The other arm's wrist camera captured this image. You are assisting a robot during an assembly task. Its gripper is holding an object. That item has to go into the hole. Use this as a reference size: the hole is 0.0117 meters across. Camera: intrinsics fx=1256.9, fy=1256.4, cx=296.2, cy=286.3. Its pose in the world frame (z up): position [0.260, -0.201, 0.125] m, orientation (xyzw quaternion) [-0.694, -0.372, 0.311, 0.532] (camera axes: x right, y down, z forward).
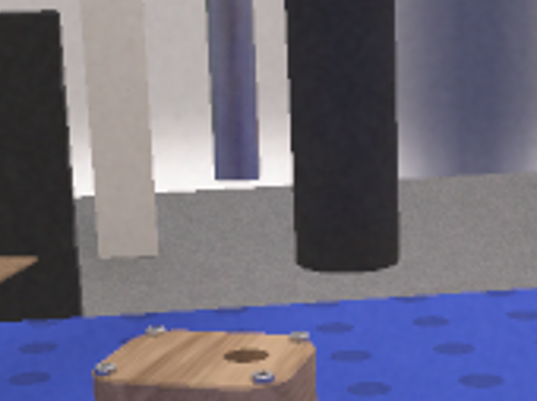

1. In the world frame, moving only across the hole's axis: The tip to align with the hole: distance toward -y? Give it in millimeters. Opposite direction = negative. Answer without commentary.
0
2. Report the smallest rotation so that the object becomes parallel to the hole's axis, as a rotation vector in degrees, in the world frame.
[0, 0, 0]
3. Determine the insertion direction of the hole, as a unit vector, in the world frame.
[0.00, 0.00, -1.00]
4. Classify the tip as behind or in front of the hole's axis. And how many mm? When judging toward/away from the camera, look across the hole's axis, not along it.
Unclear from this view: somewhere between 7 mm in front and 5 mm behind. A closer look or another angle would help.
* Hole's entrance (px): (246, 355)
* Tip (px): (237, 178)
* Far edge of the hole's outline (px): (245, 349)
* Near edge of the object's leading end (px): (237, 182)
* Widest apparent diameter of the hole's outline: 46 px
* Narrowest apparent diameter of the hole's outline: 13 px
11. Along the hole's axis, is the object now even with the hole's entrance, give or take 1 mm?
No
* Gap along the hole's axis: 45 mm
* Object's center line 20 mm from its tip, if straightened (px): (233, 95)
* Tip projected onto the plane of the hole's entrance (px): (246, 355)
